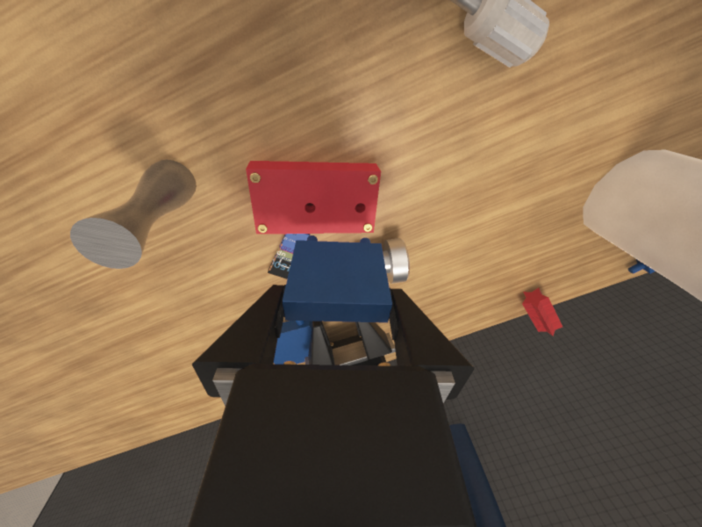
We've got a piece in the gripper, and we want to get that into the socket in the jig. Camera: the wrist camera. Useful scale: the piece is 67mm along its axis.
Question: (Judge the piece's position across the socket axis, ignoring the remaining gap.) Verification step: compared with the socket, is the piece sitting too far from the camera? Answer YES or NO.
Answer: YES
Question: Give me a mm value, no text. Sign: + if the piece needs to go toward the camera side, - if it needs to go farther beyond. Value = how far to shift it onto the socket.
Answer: 14.5
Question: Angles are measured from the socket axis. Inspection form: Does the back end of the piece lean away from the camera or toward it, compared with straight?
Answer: The back end leans 2° away from the camera.
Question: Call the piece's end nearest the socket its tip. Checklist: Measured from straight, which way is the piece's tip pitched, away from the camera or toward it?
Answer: The tip is pitched 2° toward the camera.
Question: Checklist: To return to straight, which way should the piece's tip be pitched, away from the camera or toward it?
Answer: The tip should be pitched 2° away from the camera.
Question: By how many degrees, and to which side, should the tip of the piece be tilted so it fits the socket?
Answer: 6° to the left
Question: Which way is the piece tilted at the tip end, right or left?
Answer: Right
